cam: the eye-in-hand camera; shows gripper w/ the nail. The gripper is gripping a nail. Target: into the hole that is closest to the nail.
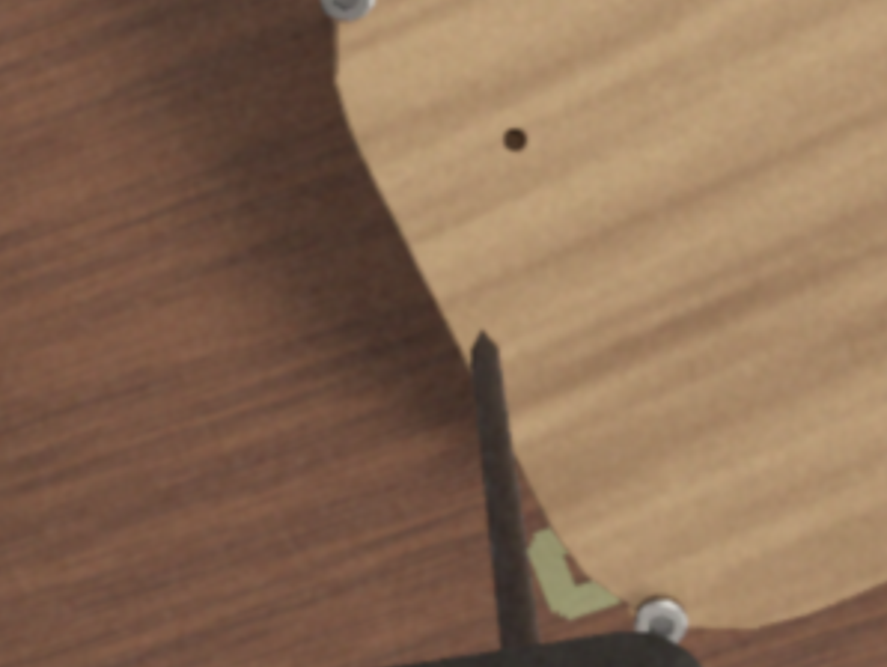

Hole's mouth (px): [514, 140]
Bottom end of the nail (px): [482, 331]
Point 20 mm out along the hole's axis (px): [503, 224]
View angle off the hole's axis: 17.8 degrees
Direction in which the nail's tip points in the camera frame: [-0.12, -0.24, 0.96]
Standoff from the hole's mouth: 37.9 mm
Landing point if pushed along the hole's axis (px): [508, 142]
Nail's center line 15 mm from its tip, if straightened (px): [464, 454]

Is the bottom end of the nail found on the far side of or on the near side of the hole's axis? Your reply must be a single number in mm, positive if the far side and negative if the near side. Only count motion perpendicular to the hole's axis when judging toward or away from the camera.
0.2

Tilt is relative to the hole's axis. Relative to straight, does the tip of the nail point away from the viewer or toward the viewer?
toward

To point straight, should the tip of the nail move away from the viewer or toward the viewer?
away
